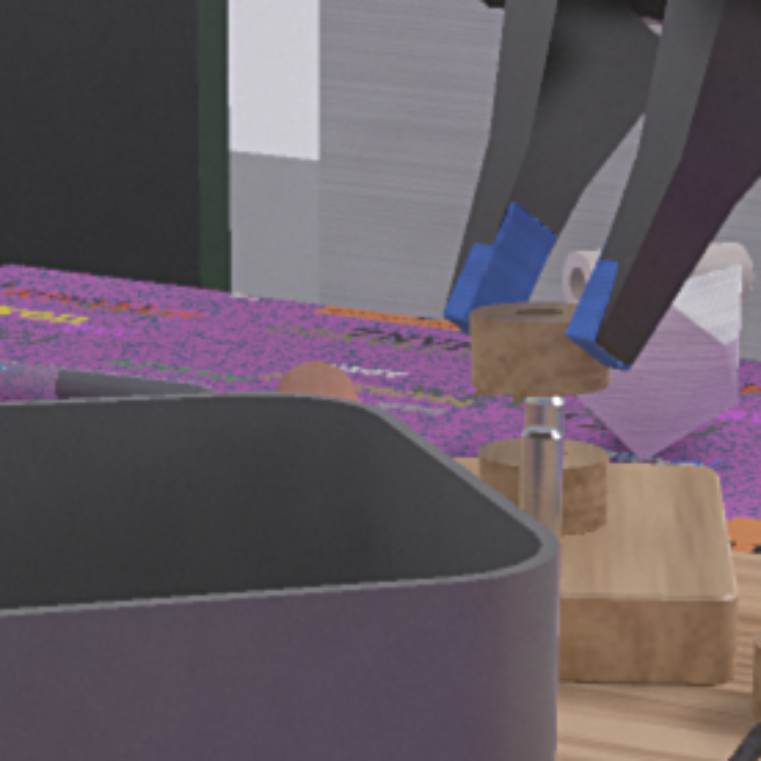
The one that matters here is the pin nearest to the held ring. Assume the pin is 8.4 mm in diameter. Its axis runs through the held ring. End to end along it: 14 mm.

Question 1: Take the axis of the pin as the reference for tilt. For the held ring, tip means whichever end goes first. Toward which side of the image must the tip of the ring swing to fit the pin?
Left
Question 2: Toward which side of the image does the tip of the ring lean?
Right
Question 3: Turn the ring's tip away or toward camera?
away
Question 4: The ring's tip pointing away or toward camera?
toward
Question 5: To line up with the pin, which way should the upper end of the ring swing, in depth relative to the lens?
Toward the lens
